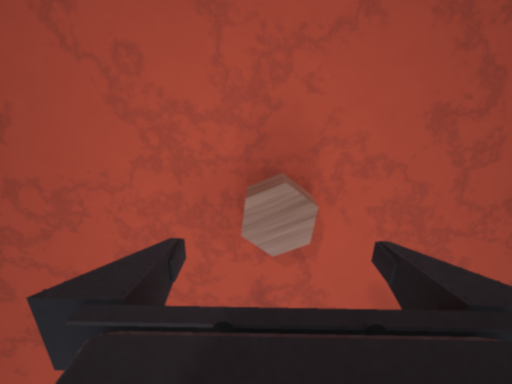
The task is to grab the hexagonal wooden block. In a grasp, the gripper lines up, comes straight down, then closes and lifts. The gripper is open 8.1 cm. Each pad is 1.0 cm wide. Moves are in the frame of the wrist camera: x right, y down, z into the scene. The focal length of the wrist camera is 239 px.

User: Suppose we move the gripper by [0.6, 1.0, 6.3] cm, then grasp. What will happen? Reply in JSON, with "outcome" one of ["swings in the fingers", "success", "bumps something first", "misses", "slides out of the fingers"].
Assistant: {"outcome": "slides out of the fingers"}
